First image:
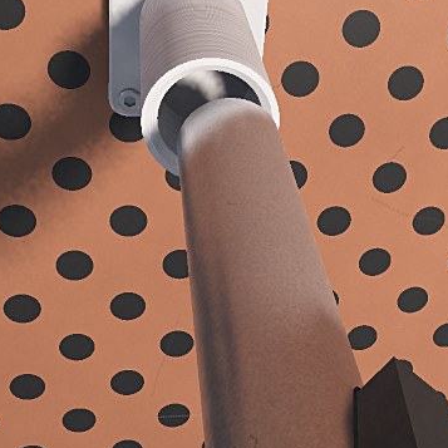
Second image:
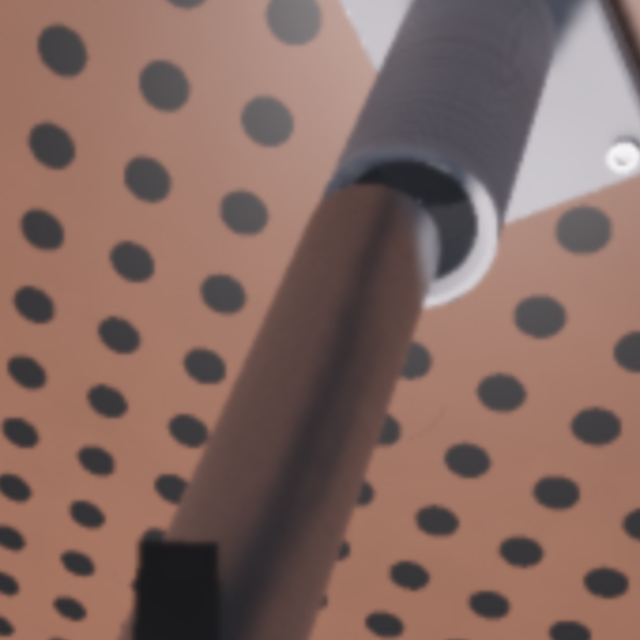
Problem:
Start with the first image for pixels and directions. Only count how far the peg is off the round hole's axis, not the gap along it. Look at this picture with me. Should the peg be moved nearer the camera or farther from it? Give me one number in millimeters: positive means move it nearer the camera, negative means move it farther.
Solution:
+3.0 mm

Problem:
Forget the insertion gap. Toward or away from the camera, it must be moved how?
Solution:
Toward the camera

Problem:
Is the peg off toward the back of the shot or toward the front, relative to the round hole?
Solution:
Toward the back

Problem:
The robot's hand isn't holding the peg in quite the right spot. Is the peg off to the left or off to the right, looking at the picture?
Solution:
It's off to the right.
